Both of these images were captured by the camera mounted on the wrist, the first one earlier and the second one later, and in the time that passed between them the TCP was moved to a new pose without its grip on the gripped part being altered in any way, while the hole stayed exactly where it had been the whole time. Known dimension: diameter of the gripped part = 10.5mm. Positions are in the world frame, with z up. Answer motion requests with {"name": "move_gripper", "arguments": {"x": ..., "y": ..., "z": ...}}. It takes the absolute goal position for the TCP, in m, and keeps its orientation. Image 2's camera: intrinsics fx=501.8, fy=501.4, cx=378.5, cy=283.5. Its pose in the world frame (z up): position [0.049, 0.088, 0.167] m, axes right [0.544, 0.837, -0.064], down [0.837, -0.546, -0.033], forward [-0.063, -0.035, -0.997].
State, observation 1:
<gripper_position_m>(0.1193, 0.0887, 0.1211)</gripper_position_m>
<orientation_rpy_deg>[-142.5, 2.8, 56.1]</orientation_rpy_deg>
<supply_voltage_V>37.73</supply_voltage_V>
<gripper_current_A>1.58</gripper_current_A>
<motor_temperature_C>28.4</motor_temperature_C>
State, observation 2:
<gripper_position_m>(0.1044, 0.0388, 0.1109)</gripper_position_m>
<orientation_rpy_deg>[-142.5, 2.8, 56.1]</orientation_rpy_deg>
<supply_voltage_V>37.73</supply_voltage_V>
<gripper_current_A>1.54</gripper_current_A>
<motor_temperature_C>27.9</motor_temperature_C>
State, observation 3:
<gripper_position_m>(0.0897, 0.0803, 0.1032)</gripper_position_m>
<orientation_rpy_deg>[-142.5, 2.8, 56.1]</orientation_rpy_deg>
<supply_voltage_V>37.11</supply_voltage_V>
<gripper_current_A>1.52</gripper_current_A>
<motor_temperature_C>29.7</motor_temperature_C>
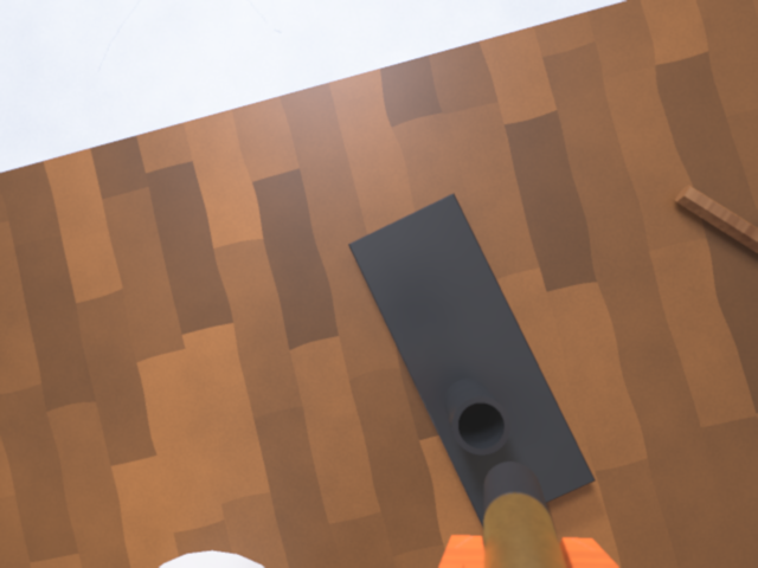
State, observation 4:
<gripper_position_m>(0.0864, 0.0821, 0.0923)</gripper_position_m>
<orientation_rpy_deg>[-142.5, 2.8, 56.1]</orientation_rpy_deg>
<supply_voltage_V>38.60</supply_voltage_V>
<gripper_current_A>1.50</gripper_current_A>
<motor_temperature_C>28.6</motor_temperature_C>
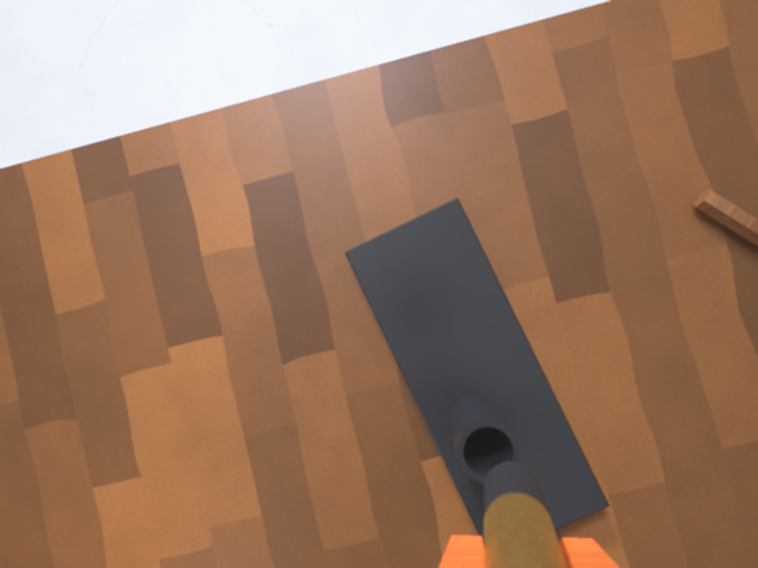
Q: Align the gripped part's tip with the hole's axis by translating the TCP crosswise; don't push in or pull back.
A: {"name": "move_gripper", "arguments": {"x": 0.0879, "y": 0.0812, "z": 0.0923}}

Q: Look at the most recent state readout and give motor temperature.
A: 28.6 C

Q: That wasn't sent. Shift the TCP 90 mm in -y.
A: {"name": "move_gripper", "arguments": {"x": 0.0864, "y": -0.0079, "z": 0.0923}}

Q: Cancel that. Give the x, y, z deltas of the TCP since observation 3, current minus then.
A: (-0.0033, 0.0018, -0.0109)

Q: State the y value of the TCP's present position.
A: 0.0821 m
